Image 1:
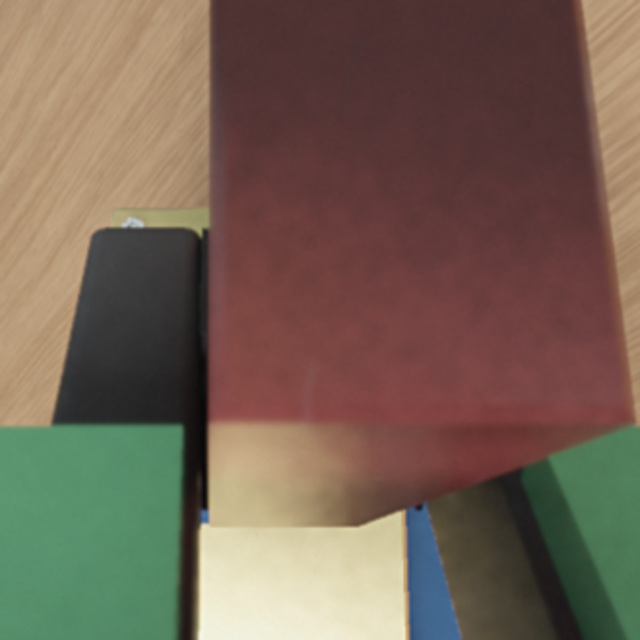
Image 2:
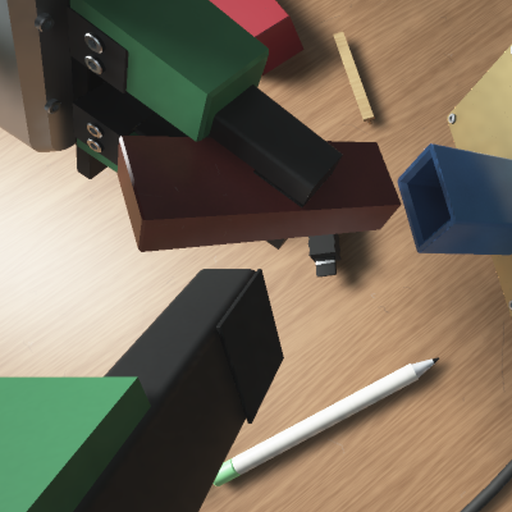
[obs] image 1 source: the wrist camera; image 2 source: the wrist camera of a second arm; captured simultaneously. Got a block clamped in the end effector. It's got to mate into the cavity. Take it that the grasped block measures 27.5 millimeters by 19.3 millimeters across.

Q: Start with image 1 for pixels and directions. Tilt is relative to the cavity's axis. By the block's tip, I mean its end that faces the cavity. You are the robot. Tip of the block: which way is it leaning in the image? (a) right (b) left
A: b
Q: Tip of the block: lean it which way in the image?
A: Right
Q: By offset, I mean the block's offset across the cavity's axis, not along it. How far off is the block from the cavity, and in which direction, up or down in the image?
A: 4.1 mm down
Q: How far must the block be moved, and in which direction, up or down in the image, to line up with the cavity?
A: 4.1 mm up
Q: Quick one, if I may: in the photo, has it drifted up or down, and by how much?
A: Down, 4.1 mm
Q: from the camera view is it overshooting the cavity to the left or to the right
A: to the right
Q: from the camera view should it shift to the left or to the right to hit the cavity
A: to the left
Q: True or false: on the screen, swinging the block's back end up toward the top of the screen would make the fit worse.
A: True
